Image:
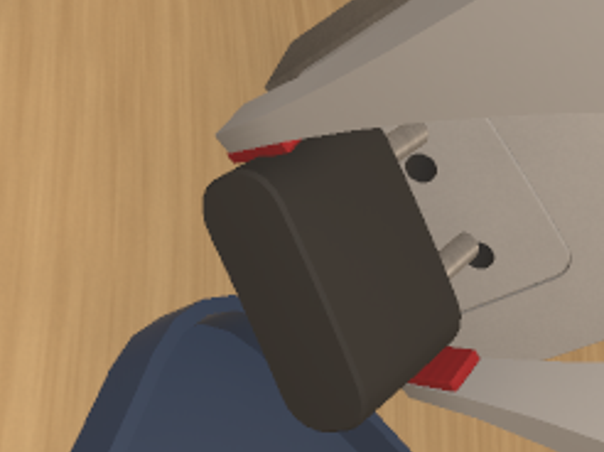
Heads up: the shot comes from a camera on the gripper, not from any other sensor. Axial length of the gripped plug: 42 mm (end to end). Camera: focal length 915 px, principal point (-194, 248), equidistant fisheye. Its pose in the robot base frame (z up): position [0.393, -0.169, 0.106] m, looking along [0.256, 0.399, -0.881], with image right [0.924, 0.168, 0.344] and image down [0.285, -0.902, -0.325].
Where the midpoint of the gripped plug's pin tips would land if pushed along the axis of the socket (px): (451, 163)

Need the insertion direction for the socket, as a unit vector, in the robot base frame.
[0.54, 0.84, 0.00]
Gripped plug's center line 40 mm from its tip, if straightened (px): (383, 371)
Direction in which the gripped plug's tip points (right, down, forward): [0.88, -0.39, 0.26]
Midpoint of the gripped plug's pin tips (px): (444, 187)

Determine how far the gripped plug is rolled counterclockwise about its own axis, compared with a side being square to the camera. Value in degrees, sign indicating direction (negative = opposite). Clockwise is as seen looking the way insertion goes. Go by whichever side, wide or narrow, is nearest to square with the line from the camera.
-13.2
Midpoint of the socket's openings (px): (451, 212)

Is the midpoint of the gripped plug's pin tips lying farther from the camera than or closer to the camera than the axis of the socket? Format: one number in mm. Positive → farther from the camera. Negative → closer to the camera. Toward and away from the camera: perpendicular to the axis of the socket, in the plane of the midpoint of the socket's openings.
-9.1

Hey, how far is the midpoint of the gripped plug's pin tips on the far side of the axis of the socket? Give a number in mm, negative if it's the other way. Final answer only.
-9.1
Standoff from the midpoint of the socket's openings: 6.7 mm

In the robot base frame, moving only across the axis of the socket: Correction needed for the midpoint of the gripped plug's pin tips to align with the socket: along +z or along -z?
-z

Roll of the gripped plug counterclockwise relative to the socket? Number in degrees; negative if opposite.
-0.7
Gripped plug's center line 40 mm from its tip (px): (290, 301)
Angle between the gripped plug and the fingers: 76.5°

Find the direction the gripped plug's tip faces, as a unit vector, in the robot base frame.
[0.77, 0.61, 0.20]
